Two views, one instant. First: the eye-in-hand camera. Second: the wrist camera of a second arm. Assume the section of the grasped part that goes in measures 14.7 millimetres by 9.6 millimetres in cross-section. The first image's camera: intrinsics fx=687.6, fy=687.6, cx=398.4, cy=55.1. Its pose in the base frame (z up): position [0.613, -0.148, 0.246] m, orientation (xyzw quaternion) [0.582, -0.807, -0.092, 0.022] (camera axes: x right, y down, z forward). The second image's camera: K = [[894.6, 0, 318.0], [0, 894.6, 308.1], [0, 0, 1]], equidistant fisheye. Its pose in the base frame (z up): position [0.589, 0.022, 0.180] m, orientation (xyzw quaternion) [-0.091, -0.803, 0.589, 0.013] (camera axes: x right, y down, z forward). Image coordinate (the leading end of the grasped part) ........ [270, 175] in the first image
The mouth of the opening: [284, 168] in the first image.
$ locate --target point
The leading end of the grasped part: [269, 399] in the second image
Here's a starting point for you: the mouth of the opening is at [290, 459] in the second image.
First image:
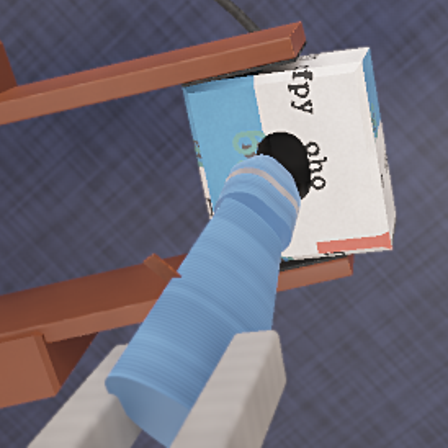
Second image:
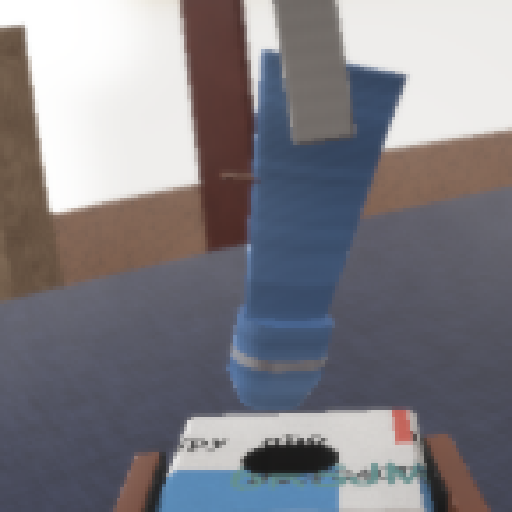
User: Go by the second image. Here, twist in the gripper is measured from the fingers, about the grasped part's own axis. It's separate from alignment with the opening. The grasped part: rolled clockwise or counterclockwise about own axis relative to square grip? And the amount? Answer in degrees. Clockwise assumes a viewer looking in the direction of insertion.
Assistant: 30° counterclockwise
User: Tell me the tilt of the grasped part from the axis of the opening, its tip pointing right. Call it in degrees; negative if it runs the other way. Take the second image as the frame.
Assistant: -14
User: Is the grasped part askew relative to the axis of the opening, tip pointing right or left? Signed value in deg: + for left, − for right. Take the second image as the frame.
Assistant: 14
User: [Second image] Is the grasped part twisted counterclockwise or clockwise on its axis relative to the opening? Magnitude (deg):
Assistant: 30° counterclockwise
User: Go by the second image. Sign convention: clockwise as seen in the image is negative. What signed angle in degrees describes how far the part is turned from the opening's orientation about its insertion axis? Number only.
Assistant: 30
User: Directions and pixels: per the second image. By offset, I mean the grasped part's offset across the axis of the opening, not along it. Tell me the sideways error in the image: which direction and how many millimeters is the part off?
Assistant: Left, 2.4 mm
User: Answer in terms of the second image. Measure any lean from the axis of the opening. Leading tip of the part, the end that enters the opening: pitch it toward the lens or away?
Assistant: Toward the lens
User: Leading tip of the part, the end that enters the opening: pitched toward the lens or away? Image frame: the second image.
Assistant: Away
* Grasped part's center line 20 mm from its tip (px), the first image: [244, 250]
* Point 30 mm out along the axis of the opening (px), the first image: [241, 237]
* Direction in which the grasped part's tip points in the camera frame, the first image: [0.04, -0.44, 0.90]
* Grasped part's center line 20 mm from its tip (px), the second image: [294, 275]
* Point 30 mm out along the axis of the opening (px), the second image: [276, 273]
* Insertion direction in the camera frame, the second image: [0.05, 0.95, 0.30]
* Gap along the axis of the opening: 10.2 mm
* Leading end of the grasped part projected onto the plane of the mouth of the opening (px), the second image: [274, 459]
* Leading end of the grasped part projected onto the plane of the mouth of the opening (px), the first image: [282, 156]
